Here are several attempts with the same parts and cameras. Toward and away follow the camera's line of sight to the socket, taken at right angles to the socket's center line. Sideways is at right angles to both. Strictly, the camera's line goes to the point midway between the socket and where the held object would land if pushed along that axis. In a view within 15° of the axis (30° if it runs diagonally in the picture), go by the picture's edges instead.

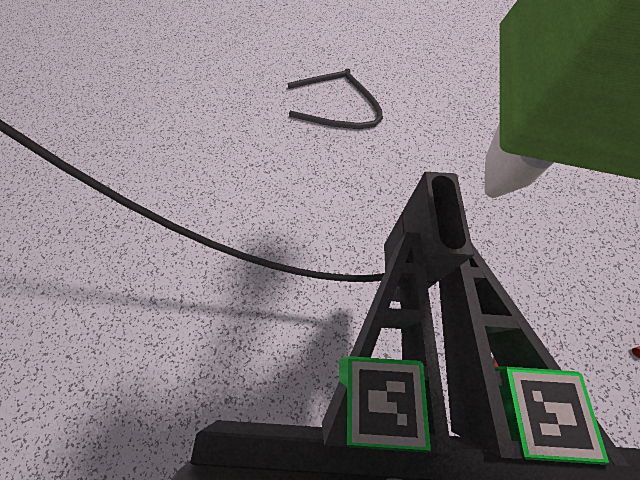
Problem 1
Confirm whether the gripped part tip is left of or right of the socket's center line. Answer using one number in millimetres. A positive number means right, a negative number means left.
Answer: 2.5

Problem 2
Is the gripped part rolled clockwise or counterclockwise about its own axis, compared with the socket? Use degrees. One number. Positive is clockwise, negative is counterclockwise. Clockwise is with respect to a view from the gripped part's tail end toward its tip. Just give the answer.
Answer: 14

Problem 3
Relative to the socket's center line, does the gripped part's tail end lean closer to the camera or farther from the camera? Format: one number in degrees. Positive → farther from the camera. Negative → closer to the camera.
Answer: 1
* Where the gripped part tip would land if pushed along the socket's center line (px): (458, 211)

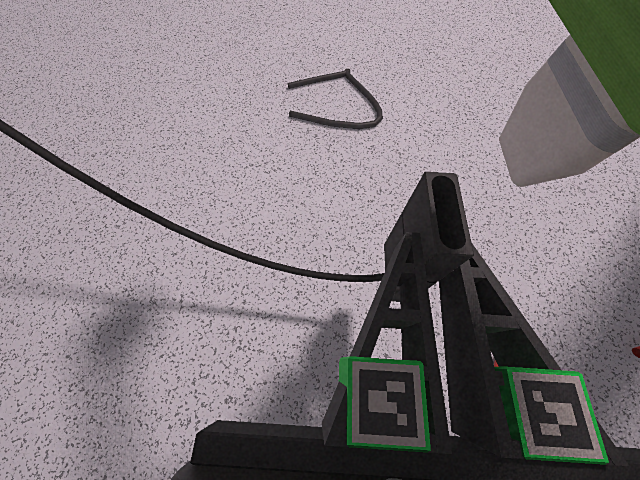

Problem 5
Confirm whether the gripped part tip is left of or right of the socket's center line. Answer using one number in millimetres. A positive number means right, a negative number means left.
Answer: 3.3

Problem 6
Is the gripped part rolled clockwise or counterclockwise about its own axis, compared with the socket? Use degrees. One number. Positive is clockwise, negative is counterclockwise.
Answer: 2

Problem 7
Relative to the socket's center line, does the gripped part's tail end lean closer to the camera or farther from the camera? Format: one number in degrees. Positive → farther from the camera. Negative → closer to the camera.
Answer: 6

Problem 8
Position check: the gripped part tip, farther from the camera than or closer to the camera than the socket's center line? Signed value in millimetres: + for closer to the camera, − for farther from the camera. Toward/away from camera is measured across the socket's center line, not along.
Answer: 0.1
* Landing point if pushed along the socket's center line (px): (458, 217)

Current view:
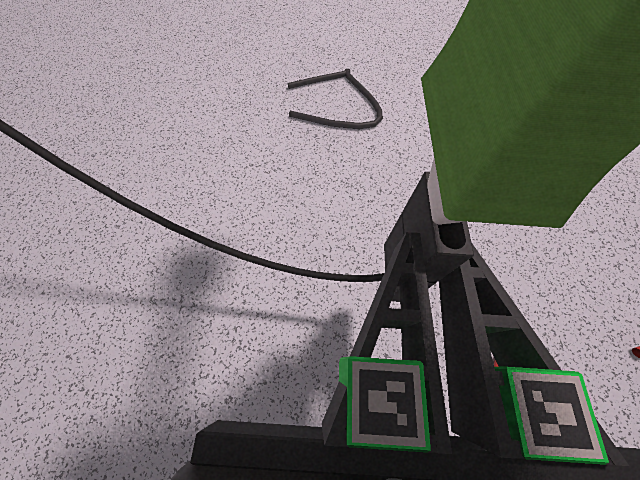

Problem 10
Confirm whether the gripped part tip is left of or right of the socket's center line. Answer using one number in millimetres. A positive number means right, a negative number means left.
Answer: -3.7

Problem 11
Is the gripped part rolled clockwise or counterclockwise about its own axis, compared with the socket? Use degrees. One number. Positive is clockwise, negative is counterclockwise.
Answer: 0

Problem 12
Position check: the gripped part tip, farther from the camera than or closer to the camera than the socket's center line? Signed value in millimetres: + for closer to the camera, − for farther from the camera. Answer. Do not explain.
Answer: 4.3
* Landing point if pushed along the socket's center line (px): (428, 212)

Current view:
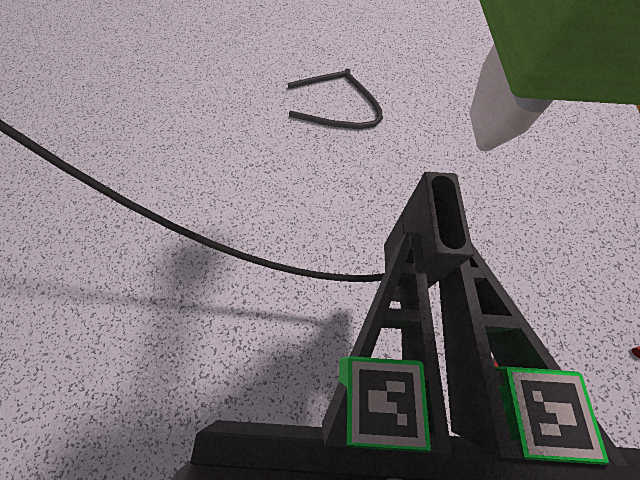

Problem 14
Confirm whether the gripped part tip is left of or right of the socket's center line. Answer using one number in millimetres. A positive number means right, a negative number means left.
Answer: -5.4

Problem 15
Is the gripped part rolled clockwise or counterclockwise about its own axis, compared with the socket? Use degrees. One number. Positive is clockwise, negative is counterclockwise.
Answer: 2

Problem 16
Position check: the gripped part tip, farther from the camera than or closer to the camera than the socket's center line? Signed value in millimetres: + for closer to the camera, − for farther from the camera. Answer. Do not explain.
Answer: -7.6
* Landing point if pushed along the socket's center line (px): (443, 182)
